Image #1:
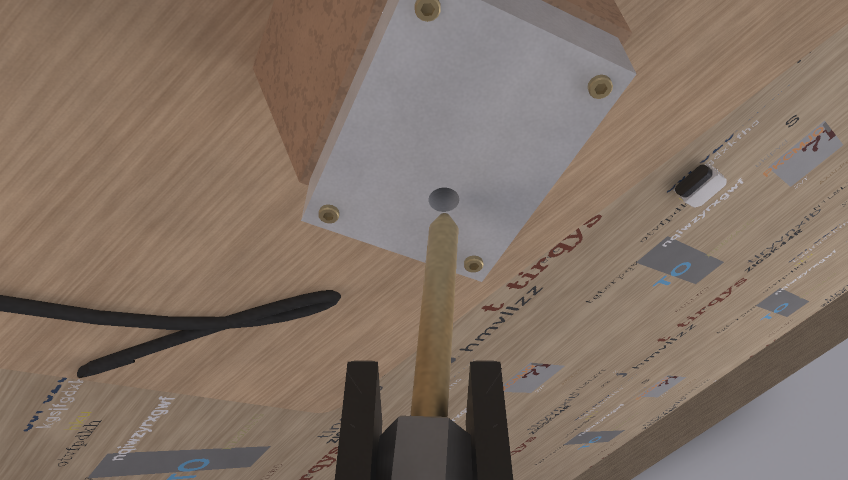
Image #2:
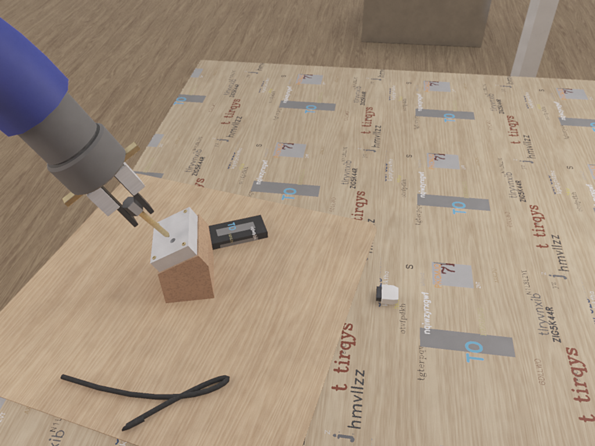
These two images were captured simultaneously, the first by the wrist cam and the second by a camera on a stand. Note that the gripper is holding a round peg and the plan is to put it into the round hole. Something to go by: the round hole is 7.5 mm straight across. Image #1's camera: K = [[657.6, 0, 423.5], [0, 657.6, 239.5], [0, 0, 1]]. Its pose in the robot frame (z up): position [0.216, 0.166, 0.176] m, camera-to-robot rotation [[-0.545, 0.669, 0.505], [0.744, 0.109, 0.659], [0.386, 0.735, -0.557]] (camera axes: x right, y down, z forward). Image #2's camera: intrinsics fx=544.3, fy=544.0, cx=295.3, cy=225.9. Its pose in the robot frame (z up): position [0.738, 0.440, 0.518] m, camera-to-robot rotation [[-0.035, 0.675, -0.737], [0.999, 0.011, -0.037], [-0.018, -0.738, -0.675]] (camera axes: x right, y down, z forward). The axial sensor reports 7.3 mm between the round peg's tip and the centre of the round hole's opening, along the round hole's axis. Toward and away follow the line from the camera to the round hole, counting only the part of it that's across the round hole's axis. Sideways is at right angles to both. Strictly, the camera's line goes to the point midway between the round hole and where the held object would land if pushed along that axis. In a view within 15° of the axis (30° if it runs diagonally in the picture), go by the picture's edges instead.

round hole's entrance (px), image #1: [443, 199]
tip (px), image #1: [444, 216]
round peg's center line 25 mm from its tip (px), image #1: [437, 302]
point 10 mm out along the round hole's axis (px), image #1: [444, 226]
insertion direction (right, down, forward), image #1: [0.00, -0.66, 0.75]
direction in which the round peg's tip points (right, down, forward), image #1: [0.08, -0.74, 0.67]
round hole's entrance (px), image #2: [172, 240]
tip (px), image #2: [168, 236]
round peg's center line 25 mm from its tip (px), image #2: [155, 225]
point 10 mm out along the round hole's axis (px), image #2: [167, 235]
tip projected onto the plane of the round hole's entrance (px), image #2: [172, 240]
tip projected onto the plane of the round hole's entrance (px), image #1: [444, 197]
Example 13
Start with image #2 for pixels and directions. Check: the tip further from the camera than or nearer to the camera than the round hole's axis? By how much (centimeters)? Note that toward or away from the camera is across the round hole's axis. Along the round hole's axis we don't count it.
0.1 cm further
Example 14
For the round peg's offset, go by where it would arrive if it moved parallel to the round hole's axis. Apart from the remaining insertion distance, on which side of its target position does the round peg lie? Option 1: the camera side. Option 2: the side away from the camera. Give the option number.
2
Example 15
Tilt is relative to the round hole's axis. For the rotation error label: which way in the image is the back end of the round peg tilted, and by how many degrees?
Left, 5°
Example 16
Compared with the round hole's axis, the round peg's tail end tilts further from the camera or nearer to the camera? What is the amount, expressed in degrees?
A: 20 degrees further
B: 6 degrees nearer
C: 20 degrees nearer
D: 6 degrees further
B
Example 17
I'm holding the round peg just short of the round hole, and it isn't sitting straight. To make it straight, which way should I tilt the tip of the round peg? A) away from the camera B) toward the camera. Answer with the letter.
B
